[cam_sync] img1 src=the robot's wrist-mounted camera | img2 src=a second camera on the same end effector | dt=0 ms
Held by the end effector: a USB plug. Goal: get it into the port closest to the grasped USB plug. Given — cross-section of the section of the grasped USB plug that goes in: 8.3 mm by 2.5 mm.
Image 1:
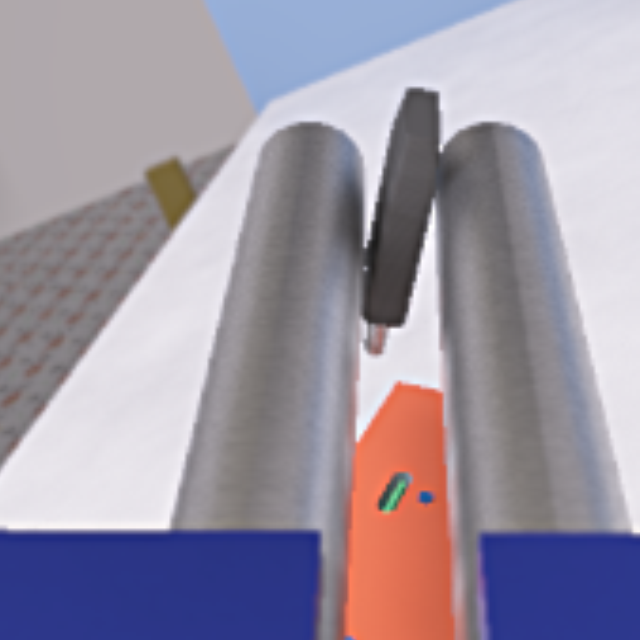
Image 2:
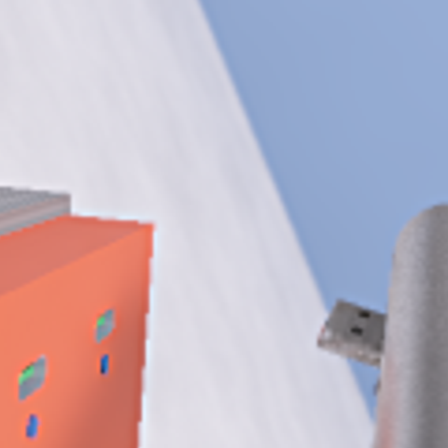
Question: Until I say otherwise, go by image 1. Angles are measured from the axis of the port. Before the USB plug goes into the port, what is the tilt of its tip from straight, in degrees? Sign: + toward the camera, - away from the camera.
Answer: -9°
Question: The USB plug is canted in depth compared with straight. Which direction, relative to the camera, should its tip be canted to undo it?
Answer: Toward the camera
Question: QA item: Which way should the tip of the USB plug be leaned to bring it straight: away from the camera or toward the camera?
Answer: The tip should be leaned 9° toward the camera.
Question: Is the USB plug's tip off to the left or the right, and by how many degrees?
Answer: The left, 10°
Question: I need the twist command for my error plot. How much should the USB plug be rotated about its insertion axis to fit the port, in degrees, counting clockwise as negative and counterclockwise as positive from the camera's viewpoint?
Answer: -20°
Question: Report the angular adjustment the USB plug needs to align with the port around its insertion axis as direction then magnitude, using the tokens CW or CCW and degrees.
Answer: CW 20
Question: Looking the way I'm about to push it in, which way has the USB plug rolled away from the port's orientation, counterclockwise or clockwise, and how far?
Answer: Counterclockwise, 20°.
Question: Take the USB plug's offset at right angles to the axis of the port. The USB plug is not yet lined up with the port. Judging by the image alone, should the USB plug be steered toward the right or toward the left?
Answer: Toward the right
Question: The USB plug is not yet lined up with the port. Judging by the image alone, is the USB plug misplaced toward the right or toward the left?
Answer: Toward the left
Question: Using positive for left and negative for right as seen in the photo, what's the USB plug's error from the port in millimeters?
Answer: +3 mm
